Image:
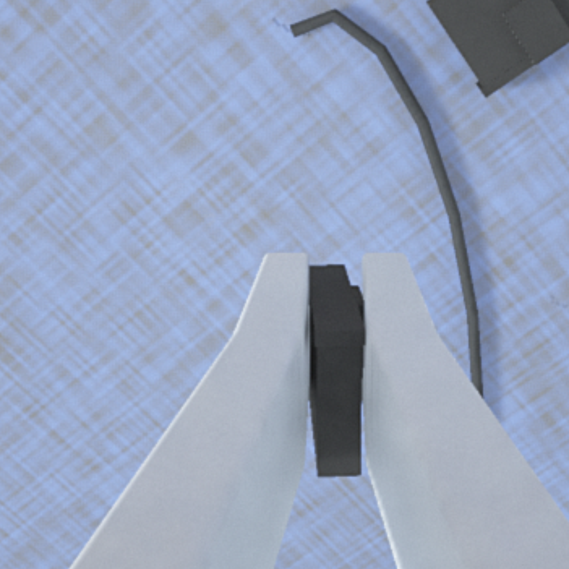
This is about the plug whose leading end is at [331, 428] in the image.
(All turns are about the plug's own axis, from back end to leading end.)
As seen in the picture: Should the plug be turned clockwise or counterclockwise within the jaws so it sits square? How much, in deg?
clockwise, 4 deg

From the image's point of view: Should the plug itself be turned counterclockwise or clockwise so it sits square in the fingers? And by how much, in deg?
clockwise, 4 deg

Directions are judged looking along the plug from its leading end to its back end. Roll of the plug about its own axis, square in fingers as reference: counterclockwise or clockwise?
clockwise
